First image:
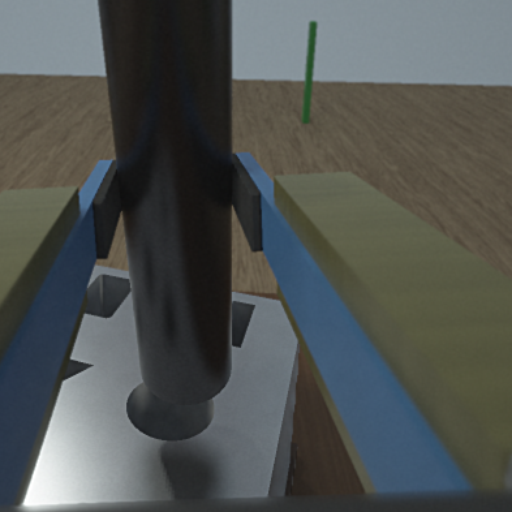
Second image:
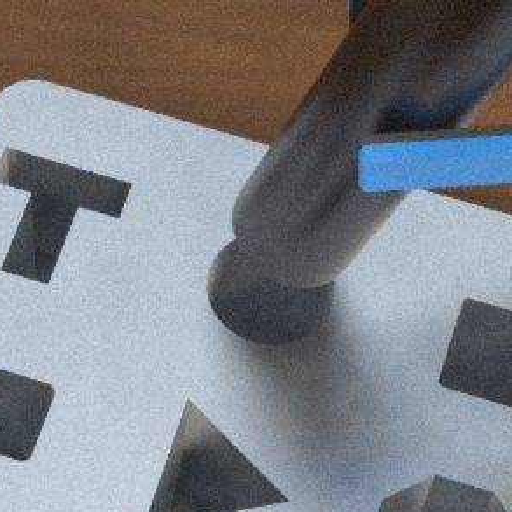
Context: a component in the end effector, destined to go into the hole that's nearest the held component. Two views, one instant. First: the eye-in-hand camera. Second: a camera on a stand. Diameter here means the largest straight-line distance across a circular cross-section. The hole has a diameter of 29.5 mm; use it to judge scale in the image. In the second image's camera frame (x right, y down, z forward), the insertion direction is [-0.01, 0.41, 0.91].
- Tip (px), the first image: (185, 363)
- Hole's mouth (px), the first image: (170, 406)
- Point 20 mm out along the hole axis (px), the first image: (171, 354)
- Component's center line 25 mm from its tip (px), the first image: (182, 306)
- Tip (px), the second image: (295, 227)
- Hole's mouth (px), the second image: (270, 287)
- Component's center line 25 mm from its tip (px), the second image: (333, 177)
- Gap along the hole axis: 19.8 mm
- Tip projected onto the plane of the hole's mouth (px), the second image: (287, 269)
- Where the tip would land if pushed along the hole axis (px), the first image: (184, 415)
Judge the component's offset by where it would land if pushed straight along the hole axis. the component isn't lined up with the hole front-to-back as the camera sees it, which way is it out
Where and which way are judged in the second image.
back, away from the camera
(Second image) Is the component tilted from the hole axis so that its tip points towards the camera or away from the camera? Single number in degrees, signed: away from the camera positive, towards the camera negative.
1
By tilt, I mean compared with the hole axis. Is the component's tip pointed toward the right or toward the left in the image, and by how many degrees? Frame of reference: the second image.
Toward the left, 14°
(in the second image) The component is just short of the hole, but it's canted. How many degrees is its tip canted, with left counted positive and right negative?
+14°
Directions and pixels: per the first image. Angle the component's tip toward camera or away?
toward
